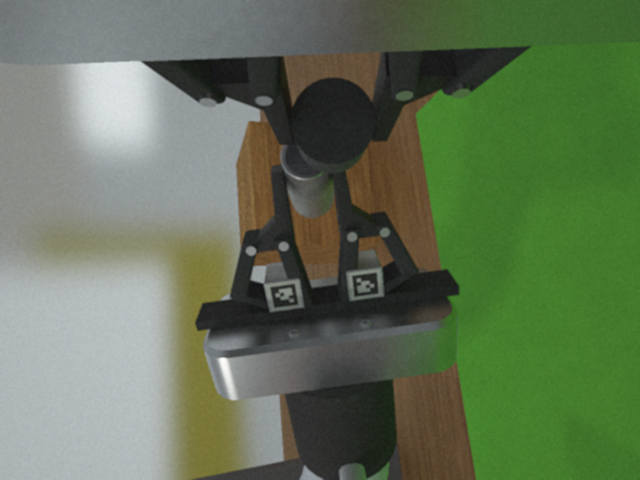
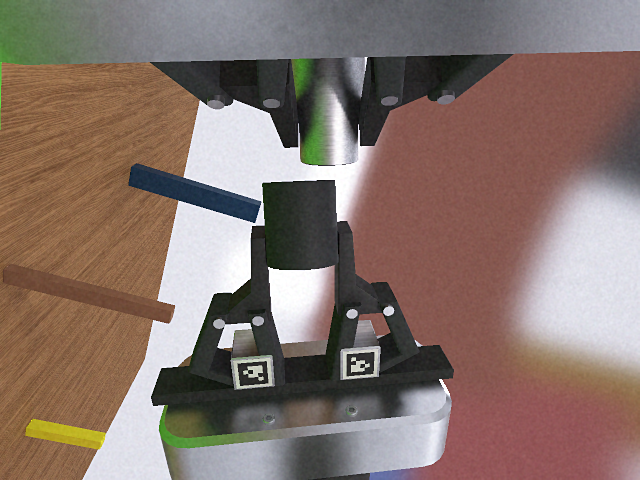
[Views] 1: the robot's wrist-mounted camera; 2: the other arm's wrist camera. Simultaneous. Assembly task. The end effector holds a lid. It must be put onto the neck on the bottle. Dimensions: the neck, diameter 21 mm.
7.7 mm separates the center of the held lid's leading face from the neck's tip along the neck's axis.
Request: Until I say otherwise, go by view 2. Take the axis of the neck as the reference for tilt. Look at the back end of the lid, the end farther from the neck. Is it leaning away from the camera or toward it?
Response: Toward it
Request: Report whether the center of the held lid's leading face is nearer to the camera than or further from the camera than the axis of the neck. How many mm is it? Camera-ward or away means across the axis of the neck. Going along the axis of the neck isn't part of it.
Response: further, 2.6 mm
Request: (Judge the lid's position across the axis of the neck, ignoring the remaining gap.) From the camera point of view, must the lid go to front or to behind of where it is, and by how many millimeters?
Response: To front, 2.6 mm
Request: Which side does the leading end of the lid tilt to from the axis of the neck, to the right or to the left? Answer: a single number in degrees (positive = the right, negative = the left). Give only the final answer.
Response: -1
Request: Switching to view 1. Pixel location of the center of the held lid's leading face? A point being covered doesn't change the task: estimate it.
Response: [332, 138]
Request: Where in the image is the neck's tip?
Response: [305, 155]
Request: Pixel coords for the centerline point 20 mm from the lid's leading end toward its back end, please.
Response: [332, 128]
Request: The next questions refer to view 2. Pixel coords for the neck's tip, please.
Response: [329, 160]
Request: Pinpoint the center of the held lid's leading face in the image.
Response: [298, 181]
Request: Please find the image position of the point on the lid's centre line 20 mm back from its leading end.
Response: [301, 234]
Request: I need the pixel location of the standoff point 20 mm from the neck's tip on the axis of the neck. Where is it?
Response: [329, 213]
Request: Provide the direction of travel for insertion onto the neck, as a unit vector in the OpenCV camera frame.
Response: [-0.02, -0.94, -0.35]
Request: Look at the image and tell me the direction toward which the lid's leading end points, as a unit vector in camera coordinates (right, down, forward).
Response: [-0.04, -0.99, -0.14]
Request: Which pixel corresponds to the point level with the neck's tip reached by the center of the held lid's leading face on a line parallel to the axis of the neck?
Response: [298, 160]
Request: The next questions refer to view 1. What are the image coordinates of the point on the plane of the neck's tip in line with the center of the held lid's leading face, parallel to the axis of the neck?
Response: [331, 146]
